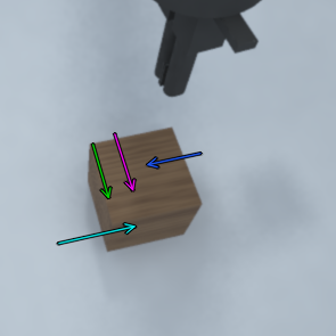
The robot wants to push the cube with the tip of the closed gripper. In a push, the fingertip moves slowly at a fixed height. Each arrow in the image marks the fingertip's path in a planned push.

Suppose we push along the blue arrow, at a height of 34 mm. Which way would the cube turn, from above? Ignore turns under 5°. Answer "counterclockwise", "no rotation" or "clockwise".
counterclockwise

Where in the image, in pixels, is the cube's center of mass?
(138, 191)

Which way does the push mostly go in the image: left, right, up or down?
left

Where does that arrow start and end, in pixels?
From (200, 153) to (148, 164)
